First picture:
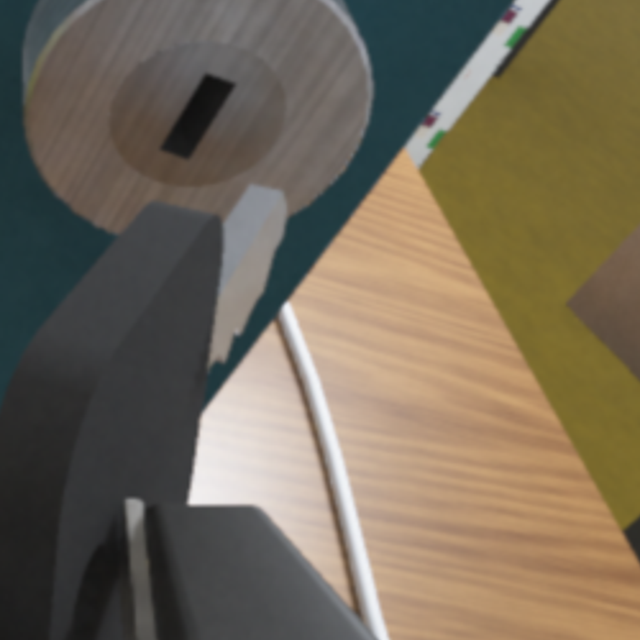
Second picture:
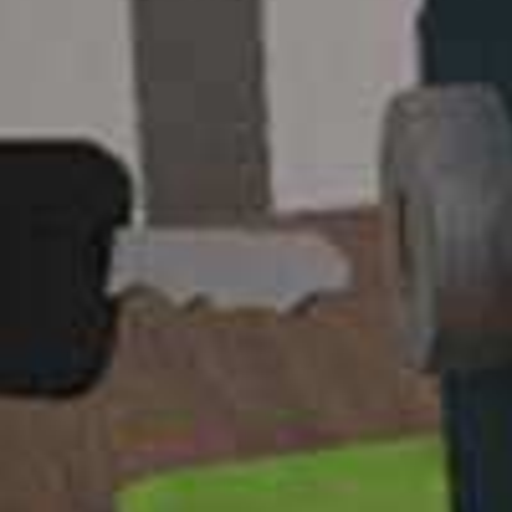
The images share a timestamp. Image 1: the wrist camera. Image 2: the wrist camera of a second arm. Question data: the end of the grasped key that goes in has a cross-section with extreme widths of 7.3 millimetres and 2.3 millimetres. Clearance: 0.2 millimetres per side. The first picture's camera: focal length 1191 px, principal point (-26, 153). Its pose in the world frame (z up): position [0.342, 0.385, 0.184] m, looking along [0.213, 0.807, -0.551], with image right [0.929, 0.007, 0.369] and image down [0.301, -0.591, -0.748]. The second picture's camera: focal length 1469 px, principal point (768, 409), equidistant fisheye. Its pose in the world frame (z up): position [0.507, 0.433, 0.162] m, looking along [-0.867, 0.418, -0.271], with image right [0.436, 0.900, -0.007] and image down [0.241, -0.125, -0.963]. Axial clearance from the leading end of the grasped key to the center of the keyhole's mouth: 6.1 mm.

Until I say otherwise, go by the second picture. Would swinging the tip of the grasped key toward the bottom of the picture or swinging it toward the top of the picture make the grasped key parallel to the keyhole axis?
up
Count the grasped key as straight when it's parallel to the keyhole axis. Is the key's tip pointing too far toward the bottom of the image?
Yes
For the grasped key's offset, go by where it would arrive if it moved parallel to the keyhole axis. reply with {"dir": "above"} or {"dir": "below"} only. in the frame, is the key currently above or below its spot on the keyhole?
{"dir": "below"}
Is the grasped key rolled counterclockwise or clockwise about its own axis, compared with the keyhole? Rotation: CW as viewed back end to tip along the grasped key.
counterclockwise
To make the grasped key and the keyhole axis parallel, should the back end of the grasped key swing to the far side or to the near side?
near side
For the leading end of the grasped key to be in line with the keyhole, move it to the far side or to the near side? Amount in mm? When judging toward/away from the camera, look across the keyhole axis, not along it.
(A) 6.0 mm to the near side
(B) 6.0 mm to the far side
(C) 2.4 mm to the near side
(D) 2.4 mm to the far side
B
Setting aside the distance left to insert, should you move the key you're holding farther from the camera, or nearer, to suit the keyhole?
Farther
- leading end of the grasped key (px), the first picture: (269, 218)
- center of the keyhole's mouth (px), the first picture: (196, 117)
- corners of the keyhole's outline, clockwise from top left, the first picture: (205, 71), (237, 83), (188, 160), (158, 149)
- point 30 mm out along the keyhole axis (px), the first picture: (266, 420)
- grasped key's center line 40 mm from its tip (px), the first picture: (71, 546)
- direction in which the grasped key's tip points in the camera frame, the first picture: [0.43, -0.33, 0.84]
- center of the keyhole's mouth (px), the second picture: (403, 233)
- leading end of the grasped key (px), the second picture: (351, 279)
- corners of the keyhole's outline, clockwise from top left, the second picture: (398, 189), (403, 192), (408, 276), (403, 272)
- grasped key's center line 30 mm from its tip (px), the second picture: (52, 268)
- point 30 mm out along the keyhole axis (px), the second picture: (75, 266)
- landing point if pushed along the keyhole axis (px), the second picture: (419, 272)
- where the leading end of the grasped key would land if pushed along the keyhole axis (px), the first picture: (255, 169)
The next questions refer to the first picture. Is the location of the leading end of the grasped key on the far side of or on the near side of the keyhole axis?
far side
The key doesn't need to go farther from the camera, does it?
No, it doesn't.
